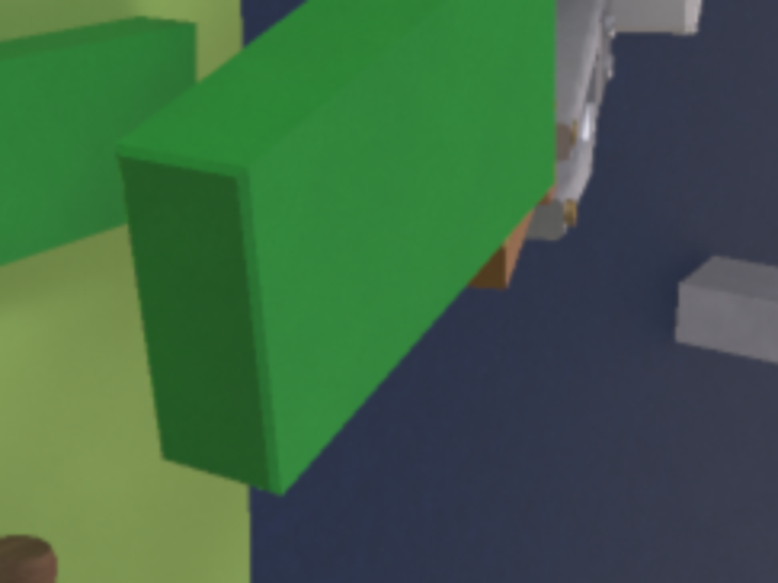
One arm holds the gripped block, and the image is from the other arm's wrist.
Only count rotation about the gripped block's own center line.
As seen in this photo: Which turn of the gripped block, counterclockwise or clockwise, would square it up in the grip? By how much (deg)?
0°

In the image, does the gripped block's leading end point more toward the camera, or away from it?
Toward
